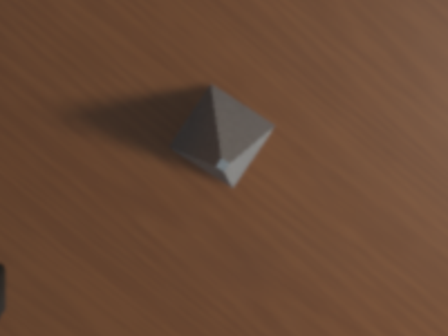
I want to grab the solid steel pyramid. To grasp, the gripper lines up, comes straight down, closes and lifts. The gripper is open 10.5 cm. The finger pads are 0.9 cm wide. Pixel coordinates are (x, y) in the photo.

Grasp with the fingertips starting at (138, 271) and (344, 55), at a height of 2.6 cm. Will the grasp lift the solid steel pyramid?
Yes
